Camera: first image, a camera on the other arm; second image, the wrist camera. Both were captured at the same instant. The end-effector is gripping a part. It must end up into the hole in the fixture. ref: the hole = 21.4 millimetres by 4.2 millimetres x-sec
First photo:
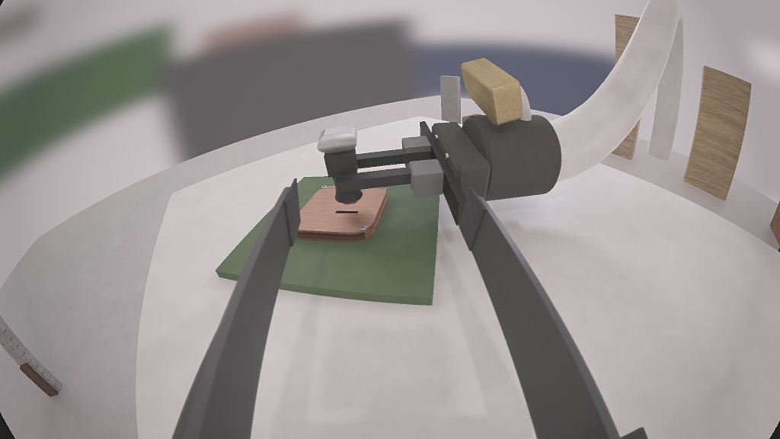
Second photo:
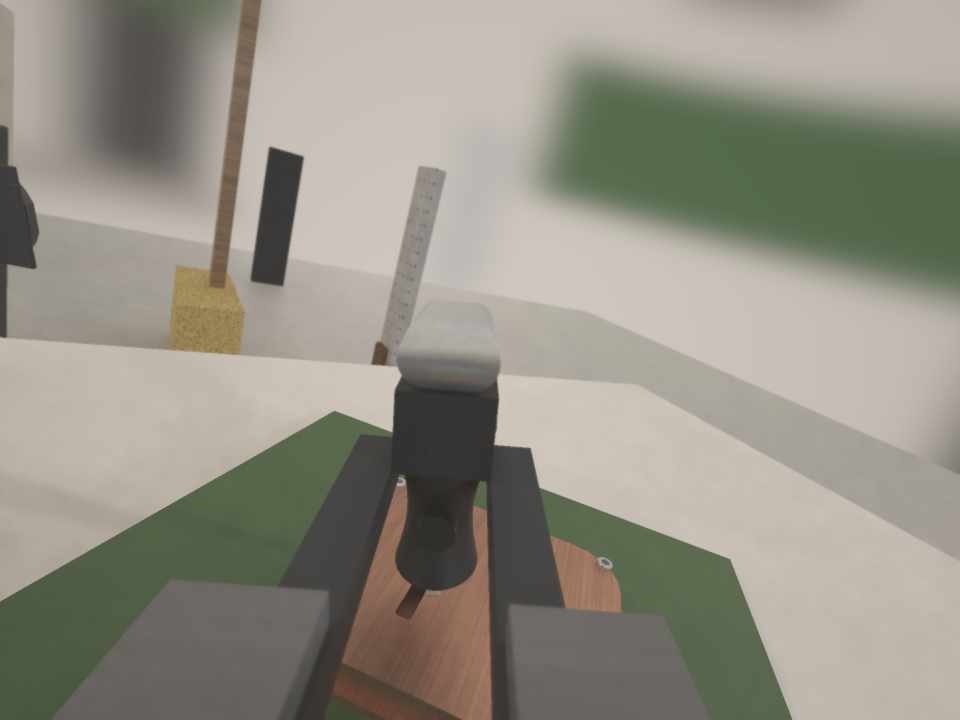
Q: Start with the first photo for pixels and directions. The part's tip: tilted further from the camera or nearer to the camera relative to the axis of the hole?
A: Further
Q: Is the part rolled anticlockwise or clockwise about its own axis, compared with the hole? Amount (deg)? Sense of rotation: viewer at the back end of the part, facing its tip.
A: Anticlockwise, 15°
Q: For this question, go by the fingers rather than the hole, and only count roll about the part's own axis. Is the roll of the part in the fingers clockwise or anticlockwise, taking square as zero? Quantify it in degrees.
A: 0°
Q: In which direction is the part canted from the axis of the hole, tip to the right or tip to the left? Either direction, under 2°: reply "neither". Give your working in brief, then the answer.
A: Tip at (350, 203)
50 mm back along its center line: (340, 154)
If it were straight, that would be at (341, 150)
The difference has a component of 1.5 px to the left
At about 1.24 px/mm, that's 1.5 / 1.24 = 1.2 mm
Its back end leans asin(1.2 / 50) = 1° that way, so its tip points to the right
Answer: neither
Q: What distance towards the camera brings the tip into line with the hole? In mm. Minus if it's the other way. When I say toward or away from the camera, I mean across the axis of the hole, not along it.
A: +2.7
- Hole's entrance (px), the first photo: (346, 212)
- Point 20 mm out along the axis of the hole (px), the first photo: (342, 192)
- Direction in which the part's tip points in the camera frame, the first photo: [0.07, 0.76, 0.64]
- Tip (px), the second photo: (434, 584)
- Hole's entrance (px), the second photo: (418, 589)
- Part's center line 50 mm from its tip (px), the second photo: (448, 400)
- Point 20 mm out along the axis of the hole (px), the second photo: (435, 526)
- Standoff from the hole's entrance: 6.1 mm
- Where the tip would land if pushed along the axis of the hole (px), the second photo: (428, 604)
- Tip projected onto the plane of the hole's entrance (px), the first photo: (351, 209)
